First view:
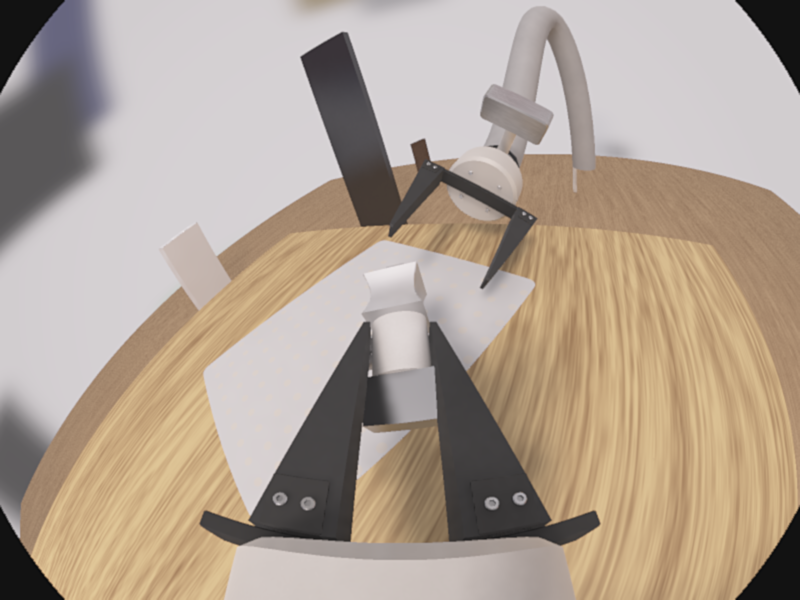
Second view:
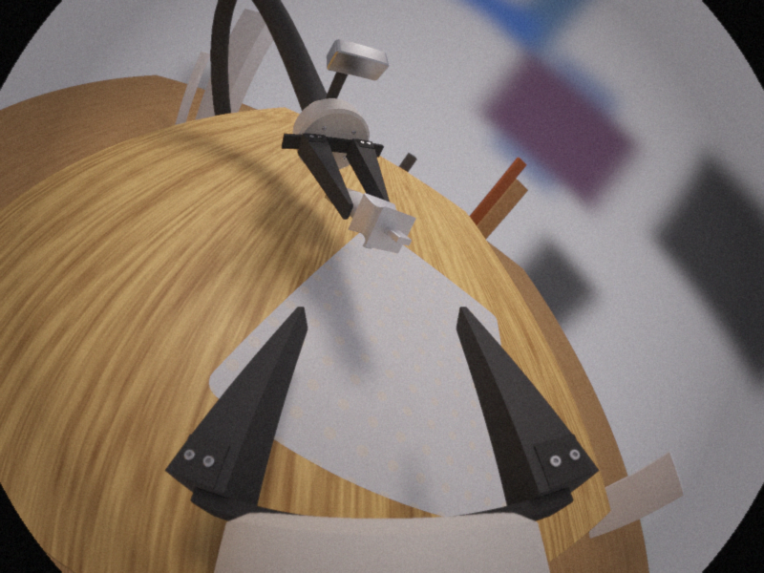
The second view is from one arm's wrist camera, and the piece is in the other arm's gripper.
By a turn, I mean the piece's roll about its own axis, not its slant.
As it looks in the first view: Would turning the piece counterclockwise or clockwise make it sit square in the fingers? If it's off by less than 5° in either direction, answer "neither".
clockwise

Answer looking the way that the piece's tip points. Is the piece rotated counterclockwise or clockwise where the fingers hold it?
counterclockwise

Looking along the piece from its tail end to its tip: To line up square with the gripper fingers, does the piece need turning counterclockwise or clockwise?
clockwise
